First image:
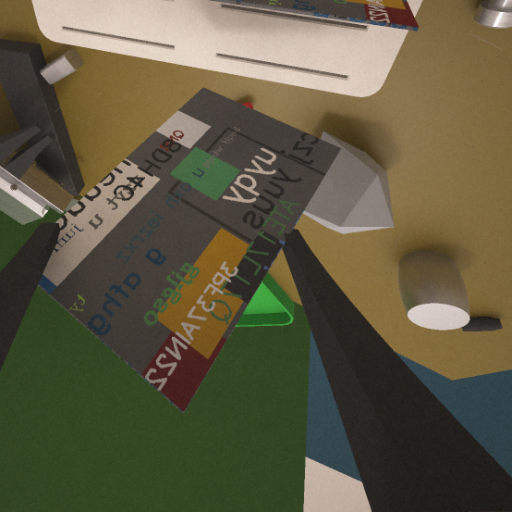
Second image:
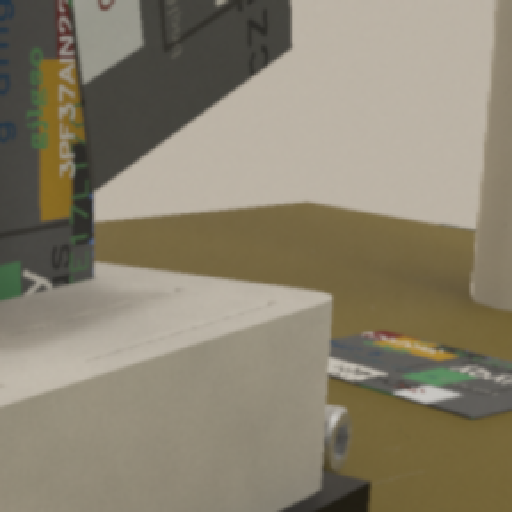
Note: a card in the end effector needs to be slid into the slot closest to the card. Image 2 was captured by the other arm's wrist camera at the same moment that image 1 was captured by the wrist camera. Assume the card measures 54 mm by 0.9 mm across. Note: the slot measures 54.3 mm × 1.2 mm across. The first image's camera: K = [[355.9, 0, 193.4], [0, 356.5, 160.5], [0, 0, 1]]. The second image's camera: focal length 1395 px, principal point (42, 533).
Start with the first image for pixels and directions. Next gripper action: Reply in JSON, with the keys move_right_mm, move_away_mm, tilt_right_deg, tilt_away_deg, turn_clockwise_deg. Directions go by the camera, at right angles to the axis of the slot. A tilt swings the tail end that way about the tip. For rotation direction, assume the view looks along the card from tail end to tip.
{"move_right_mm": 0.9, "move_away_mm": -2.0, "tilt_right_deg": 20, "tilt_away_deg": -7, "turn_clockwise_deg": 0}
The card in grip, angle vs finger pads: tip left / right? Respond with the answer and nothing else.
Right
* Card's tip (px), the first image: (266, 115)
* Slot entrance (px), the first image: (279, 65)
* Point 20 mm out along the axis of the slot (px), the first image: (274, 90)
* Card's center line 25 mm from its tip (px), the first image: (229, 160)
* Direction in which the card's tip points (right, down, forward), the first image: [0.58, -0.62, 0.52]
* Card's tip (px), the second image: (198, 115)
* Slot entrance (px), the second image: (185, 328)
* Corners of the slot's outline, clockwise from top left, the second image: (84, 357), (265, 302), (271, 303), (90, 358)
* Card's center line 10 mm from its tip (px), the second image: (194, 52)
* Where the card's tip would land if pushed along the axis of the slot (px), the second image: (192, 330)
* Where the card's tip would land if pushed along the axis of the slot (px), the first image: (276, 69)
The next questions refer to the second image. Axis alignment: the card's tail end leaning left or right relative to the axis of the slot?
Left
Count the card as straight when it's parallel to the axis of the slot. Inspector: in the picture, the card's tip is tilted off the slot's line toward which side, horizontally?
Right
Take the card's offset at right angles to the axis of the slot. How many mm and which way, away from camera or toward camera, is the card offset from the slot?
1.8 mm toward the camera.
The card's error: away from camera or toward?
Toward the camera.
